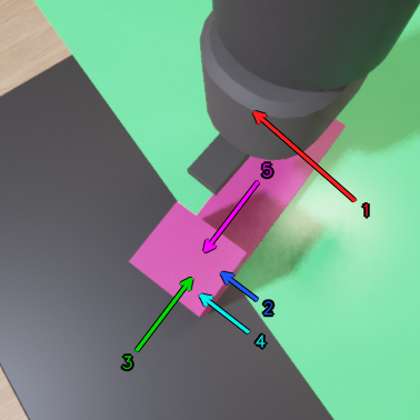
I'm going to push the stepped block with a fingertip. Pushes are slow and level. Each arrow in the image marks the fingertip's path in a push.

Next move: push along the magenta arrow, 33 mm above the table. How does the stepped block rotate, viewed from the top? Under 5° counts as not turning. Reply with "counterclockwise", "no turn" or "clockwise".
no turn
